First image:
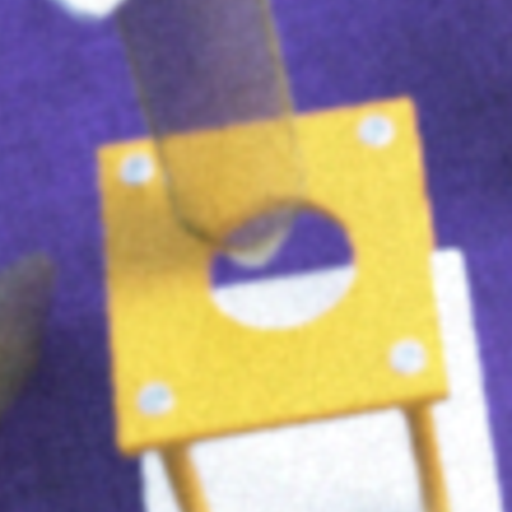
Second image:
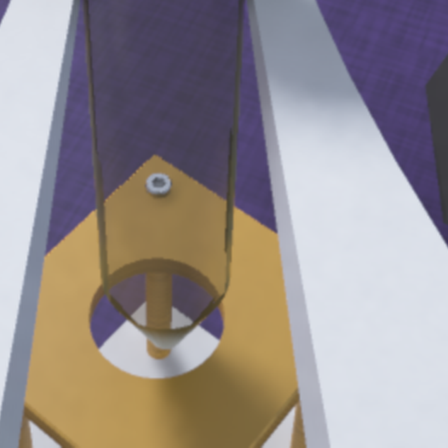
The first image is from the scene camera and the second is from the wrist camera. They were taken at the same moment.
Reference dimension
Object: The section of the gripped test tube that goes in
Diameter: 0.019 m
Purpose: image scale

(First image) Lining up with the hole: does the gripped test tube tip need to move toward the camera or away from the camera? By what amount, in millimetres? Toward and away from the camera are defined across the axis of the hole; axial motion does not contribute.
2.3 mm toward
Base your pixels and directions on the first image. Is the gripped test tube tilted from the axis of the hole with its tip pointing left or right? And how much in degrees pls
0°
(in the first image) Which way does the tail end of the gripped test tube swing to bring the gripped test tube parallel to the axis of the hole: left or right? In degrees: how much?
0°
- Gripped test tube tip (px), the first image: (255, 252)
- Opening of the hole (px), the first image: (280, 259)
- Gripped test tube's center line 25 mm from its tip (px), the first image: (230, 156)
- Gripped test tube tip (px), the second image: (165, 335)
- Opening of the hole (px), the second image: (156, 315)
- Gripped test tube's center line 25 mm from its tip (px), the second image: (165, 238)
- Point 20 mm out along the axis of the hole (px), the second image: (156, 239)
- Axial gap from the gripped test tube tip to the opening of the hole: 0.2 mm
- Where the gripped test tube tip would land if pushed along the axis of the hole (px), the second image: (165, 336)
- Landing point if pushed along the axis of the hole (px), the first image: (255, 252)
